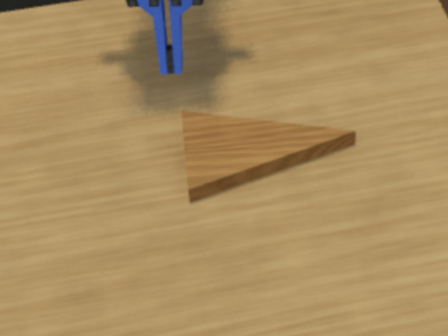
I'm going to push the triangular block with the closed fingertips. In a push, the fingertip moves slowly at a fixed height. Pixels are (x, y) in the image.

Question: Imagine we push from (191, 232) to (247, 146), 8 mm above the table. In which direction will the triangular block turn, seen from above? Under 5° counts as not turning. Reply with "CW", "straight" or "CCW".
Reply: CW
